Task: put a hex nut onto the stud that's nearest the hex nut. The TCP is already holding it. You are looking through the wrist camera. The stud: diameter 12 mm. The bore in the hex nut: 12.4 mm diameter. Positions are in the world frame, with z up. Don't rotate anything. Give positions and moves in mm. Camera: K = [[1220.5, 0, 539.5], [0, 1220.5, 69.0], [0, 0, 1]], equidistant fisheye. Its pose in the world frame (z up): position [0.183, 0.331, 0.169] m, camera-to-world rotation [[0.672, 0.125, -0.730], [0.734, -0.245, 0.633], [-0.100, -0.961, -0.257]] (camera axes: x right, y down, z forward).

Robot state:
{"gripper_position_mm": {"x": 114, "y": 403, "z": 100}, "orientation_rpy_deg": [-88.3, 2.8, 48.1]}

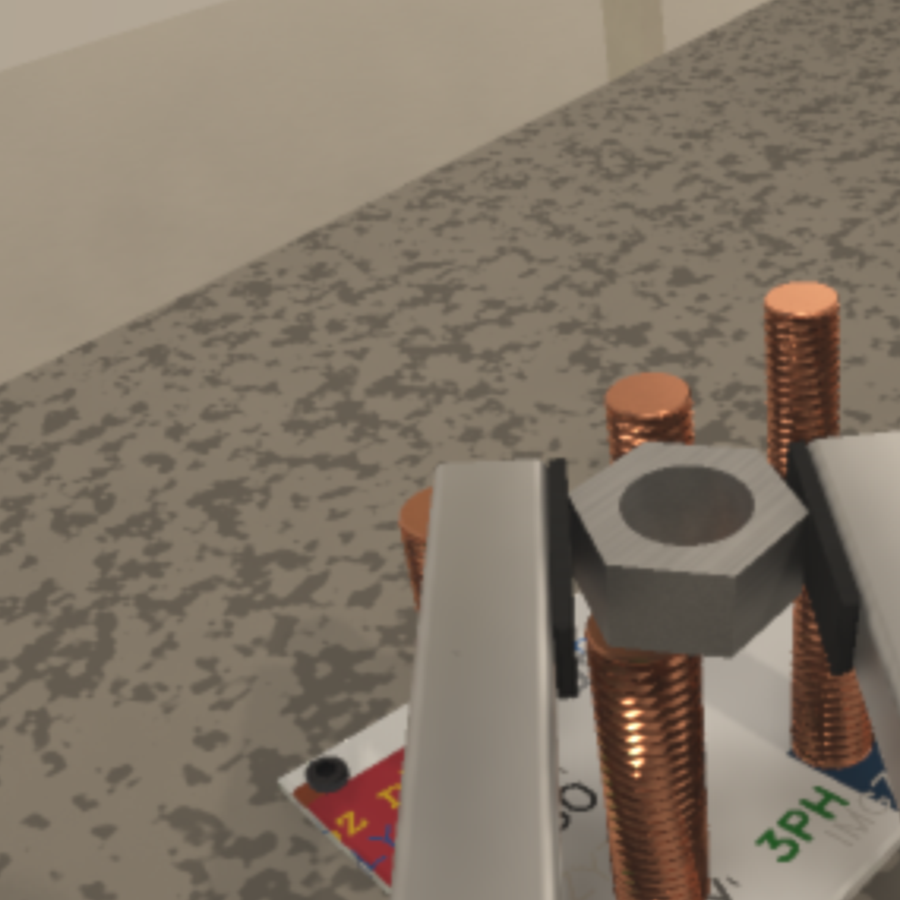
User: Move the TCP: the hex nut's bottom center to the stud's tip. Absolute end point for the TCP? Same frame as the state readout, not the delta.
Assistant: {"x": 108, "y": 402, "z": 93}
